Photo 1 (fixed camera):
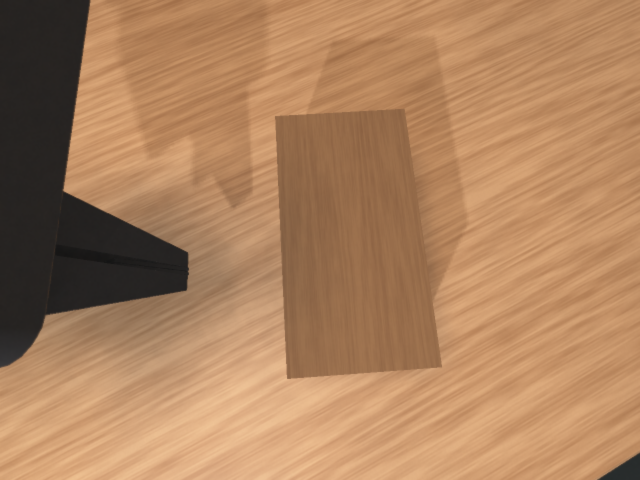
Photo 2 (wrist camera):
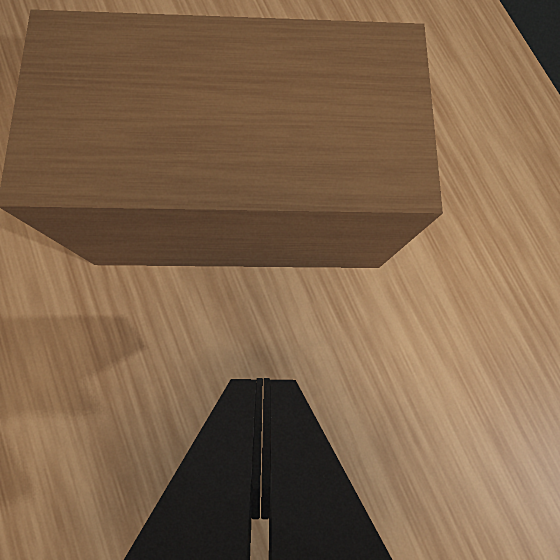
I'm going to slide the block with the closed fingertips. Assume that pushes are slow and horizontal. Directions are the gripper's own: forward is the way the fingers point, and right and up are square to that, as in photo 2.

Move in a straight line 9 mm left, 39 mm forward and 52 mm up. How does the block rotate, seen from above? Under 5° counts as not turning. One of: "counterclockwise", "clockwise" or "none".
none
